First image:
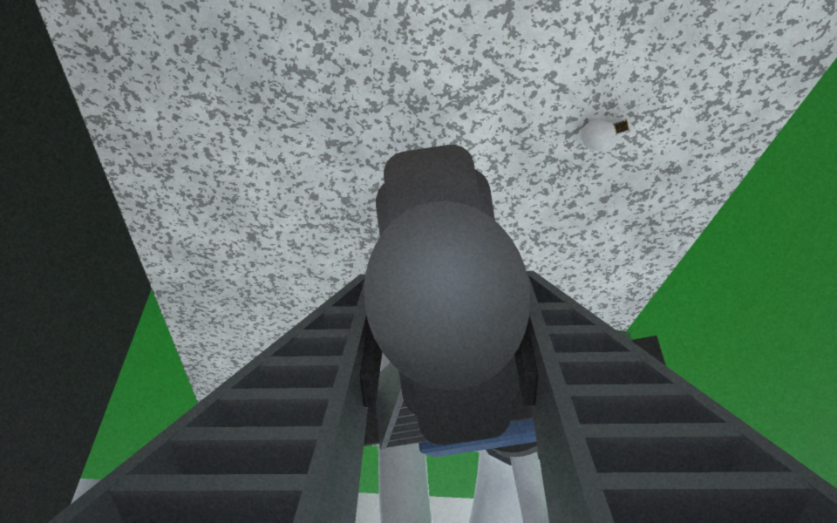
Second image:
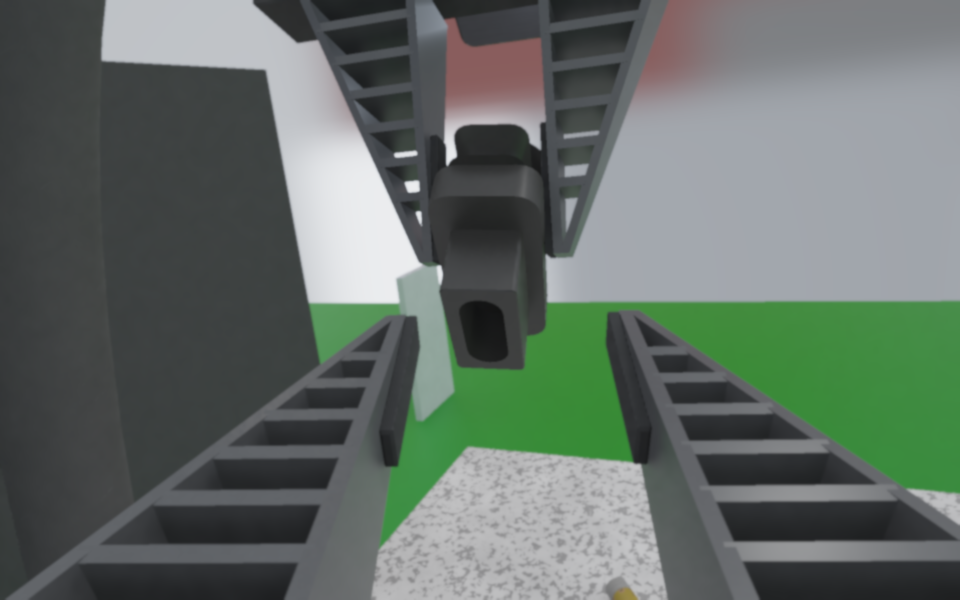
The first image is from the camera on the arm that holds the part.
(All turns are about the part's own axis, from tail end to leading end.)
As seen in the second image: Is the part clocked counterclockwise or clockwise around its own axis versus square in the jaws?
clockwise
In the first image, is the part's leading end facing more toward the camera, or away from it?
away
